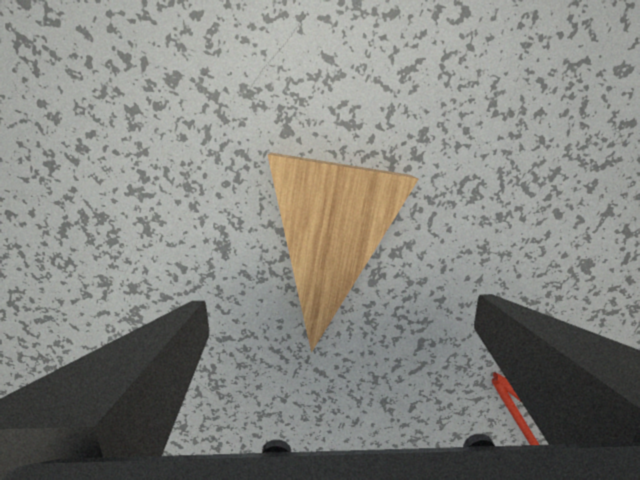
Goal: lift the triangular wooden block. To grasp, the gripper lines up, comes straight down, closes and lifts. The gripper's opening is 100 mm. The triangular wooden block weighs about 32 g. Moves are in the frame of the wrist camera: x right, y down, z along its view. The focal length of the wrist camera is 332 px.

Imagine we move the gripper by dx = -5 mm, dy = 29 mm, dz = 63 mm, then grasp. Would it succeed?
Yes.

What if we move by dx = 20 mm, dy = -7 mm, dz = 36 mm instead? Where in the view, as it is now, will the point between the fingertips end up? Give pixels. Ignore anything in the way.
[378, 281]

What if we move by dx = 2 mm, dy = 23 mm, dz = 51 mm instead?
[339, 336]

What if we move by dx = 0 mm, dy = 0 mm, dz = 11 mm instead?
[340, 308]

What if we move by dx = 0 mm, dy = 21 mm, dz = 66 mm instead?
[334, 324]

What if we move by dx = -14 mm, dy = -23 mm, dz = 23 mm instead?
[308, 251]

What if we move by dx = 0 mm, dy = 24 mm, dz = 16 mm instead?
[340, 361]

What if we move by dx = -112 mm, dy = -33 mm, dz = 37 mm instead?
[106, 229]
